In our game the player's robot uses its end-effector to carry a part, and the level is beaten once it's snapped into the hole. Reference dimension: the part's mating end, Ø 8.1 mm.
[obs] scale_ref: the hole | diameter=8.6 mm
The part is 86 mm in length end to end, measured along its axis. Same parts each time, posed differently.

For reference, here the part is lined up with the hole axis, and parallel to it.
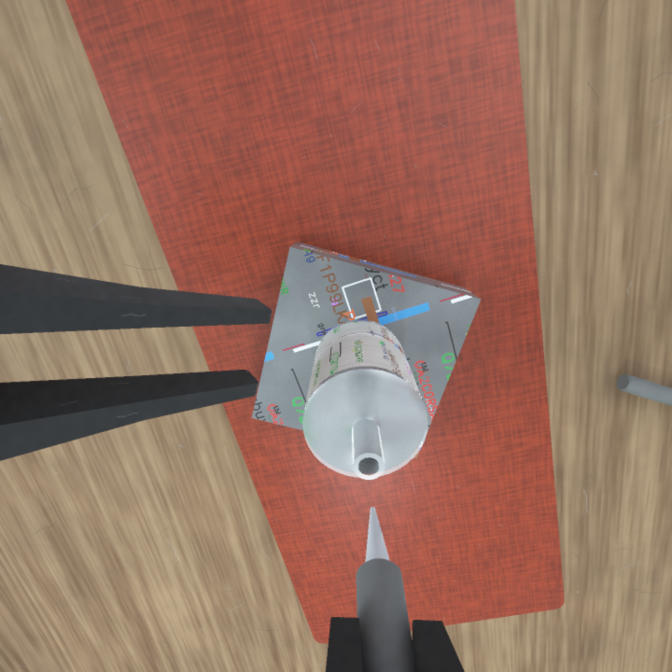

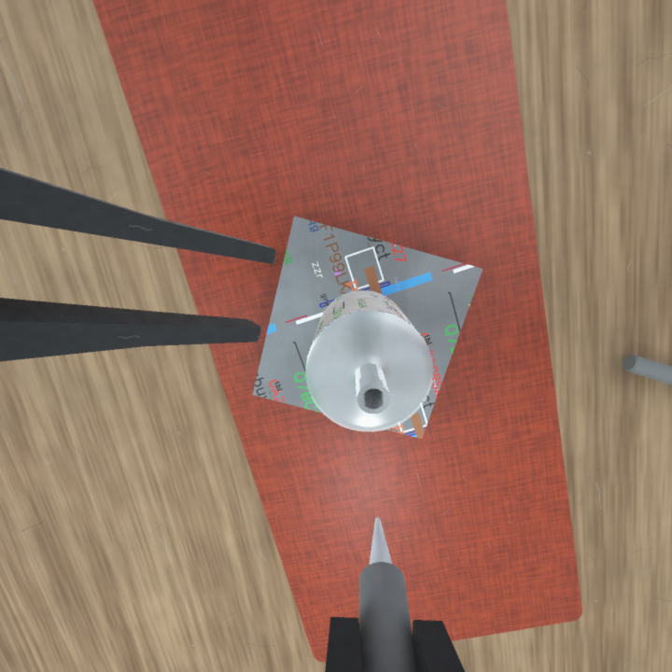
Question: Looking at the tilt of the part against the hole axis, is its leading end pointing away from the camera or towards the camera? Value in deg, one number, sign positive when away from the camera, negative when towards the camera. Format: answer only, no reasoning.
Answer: +1
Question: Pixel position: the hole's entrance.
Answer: [373, 398]
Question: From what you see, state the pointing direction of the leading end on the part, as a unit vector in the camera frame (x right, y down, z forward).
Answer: [0.06, -0.22, 0.97]

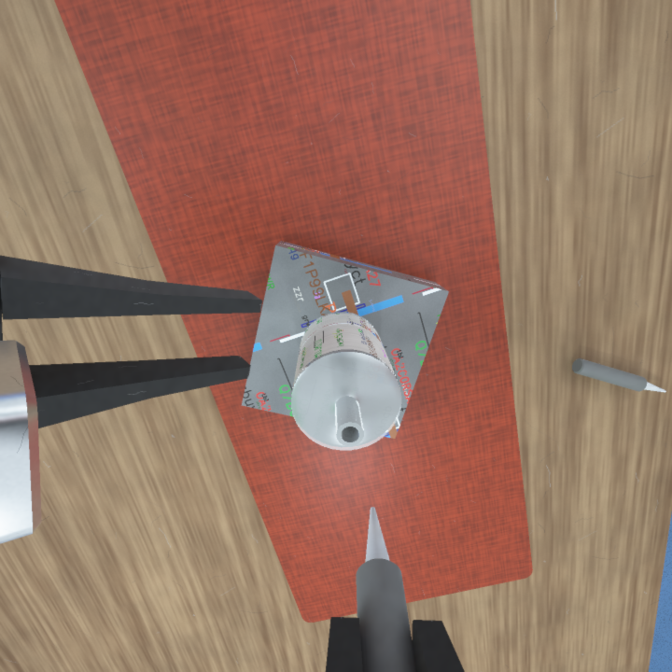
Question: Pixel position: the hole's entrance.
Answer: [350, 434]
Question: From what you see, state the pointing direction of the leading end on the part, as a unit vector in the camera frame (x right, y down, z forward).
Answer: [0.02, -0.33, 0.95]

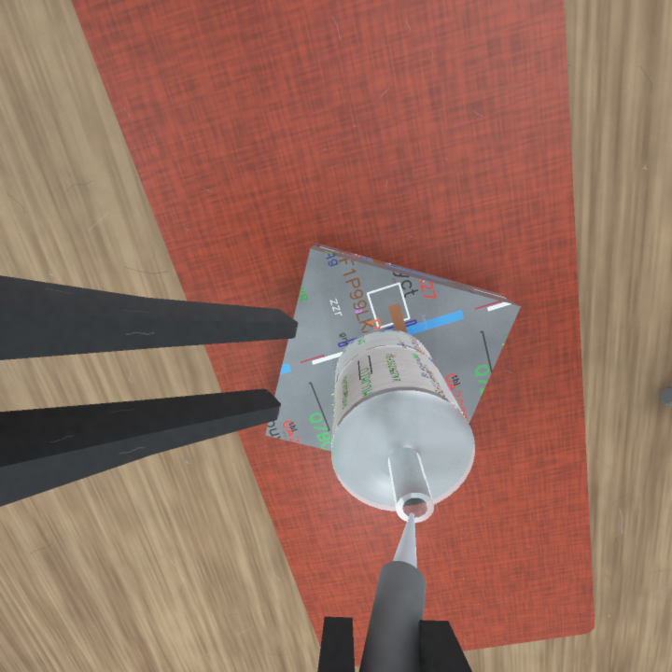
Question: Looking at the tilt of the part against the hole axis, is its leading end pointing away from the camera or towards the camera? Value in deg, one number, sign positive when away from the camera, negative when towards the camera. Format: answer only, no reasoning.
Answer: +5
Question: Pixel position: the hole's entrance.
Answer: [415, 507]
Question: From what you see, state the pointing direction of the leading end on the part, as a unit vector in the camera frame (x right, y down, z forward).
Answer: [0.29, -0.29, 0.91]

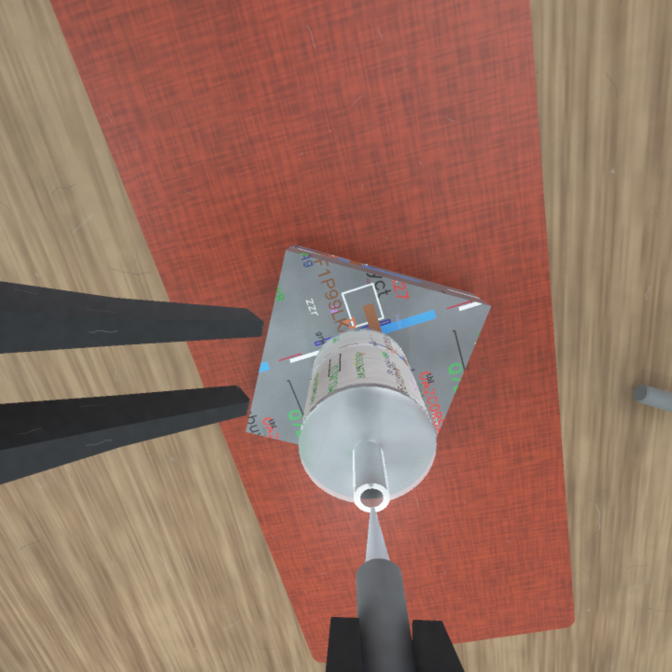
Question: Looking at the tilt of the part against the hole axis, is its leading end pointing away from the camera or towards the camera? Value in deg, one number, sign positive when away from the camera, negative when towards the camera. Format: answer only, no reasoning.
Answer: 0
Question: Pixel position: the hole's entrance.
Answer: [371, 498]
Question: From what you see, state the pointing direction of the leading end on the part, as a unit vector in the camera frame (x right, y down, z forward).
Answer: [0.02, -0.33, 0.95]

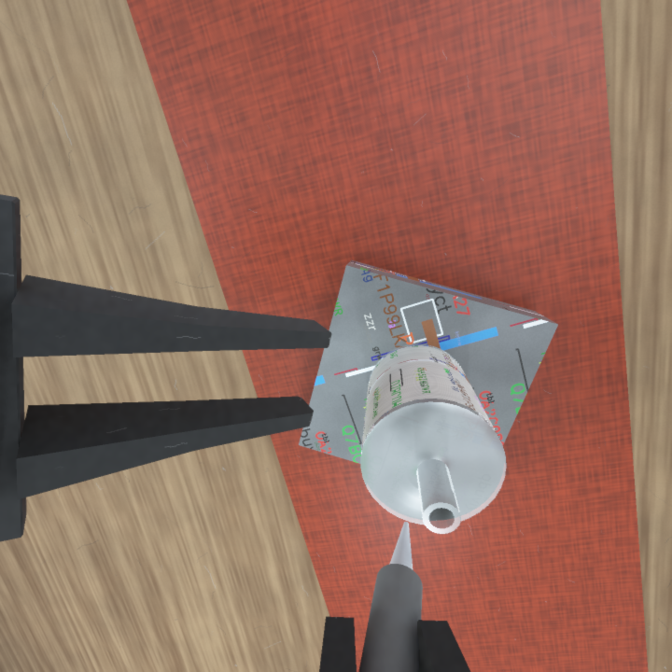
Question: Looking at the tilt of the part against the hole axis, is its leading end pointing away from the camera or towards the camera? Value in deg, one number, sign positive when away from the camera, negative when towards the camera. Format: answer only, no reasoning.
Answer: +5
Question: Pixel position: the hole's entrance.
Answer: [441, 518]
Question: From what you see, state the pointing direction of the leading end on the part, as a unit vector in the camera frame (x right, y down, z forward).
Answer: [0.25, -0.20, 0.95]

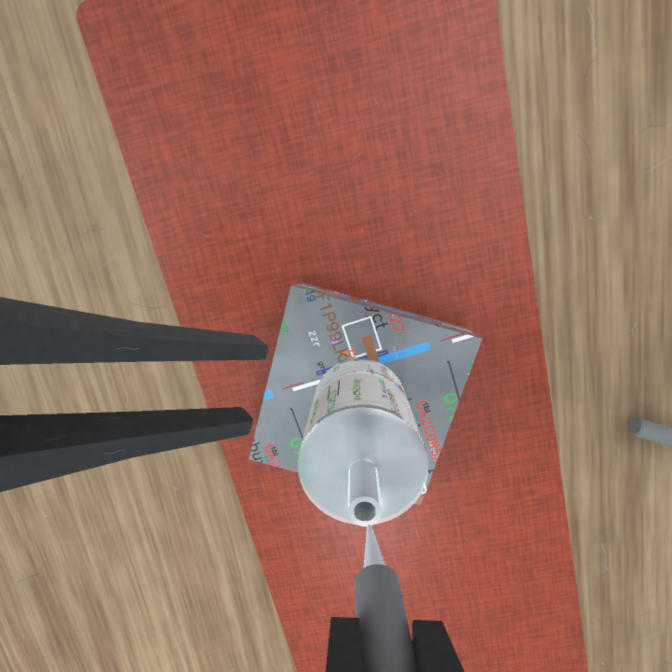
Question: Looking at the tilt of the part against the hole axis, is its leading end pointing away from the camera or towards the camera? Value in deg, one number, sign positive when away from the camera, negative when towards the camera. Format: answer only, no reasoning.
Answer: +3
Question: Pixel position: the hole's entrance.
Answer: [364, 511]
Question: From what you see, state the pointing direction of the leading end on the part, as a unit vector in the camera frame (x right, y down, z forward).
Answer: [0.00, -0.16, 0.99]

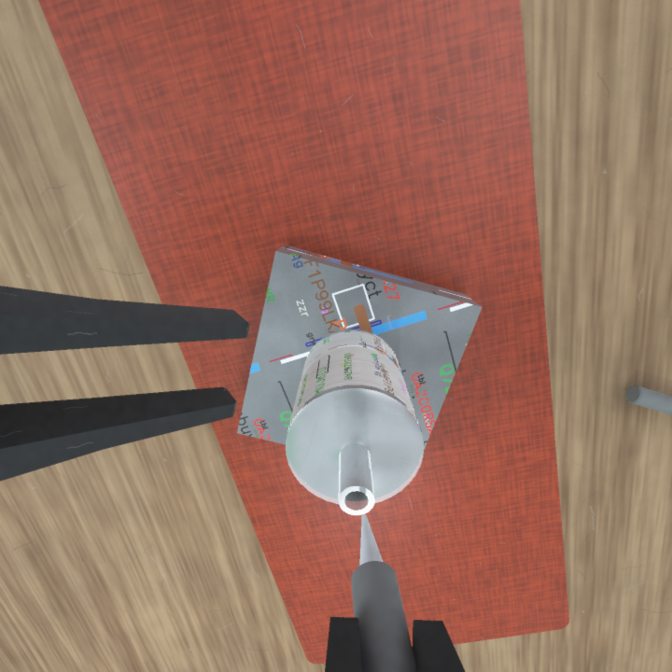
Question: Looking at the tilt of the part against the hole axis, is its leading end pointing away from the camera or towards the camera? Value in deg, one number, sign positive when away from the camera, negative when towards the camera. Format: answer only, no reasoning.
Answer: +4
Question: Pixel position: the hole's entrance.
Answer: [356, 500]
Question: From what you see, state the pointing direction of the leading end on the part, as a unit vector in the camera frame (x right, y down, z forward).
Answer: [-0.04, -0.25, 0.97]
